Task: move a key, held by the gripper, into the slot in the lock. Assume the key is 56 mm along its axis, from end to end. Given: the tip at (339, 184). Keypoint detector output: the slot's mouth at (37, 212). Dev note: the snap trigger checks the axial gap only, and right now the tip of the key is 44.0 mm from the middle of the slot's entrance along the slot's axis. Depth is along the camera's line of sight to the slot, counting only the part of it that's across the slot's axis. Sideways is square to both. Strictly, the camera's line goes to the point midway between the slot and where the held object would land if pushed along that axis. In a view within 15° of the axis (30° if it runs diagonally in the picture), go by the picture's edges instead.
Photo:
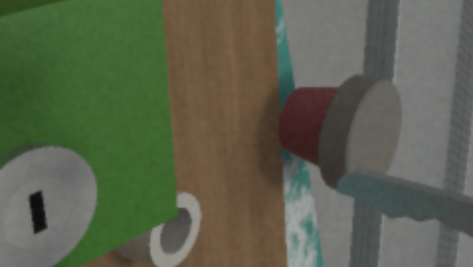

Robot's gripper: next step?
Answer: Swing the key's rear end 7 deg down in the image and 16 deg toward the camera, pivoting on its tip. Turn it 3 deg counterclockwise, as seen from its rear end. Shift the key 27.5 mm down in the image and 23.4 mm toward the camera. Then guide it straight in.
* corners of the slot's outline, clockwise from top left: (28, 195), (41, 189), (47, 228), (34, 234)
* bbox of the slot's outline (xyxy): [28, 189, 47, 234]
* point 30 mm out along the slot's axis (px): (149, 264)
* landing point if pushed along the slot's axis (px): (181, 124)
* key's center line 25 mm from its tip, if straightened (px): (443, 223)
